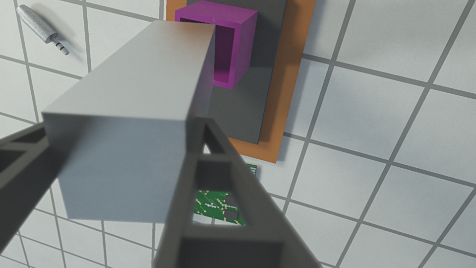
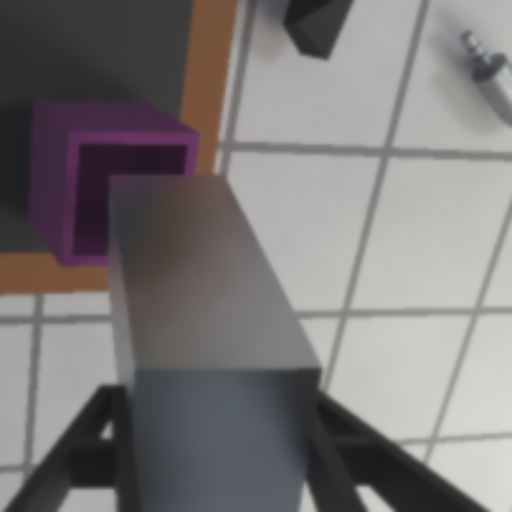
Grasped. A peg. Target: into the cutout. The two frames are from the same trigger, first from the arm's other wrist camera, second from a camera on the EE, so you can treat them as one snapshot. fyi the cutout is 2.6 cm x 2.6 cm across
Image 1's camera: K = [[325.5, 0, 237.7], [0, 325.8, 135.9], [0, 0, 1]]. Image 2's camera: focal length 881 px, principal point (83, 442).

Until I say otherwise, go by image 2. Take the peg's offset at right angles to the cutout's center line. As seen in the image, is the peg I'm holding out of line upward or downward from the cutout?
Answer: downward

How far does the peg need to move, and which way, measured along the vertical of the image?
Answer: 2.8 mm toward the top

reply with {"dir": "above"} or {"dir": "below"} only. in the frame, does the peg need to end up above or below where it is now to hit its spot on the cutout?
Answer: {"dir": "above"}

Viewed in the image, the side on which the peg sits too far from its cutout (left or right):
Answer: Right

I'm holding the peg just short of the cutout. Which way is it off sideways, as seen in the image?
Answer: Right.

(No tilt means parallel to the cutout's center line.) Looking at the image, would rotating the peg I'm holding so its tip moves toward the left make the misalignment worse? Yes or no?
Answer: No

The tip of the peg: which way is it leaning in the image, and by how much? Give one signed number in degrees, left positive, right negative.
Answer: -15°

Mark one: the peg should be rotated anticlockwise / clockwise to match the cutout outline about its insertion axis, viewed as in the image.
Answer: clockwise

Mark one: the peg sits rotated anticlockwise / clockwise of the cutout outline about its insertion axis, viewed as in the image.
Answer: anticlockwise
